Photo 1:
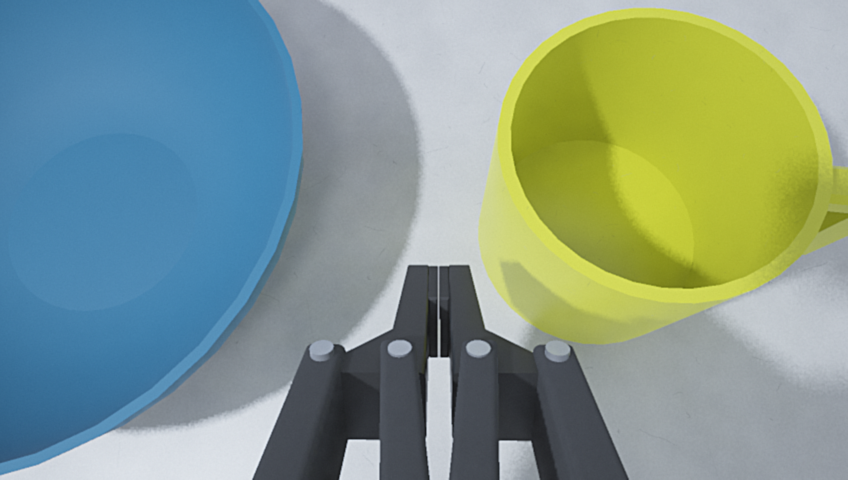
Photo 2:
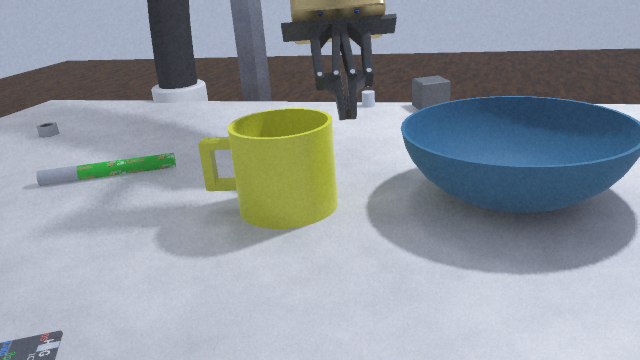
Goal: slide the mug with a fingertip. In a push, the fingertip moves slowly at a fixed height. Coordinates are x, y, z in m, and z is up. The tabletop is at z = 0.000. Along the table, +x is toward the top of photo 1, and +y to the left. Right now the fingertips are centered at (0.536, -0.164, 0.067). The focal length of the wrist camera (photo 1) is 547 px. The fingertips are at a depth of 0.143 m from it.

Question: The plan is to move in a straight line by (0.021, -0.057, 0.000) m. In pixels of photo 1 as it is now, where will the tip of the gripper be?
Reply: (646, 217)

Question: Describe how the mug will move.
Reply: It slides, and turns counterclockwise by about 15° (seen from above).

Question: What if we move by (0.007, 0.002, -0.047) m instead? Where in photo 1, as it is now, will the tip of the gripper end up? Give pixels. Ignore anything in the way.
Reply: (432, 304)

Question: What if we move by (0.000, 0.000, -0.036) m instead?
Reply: (438, 317)
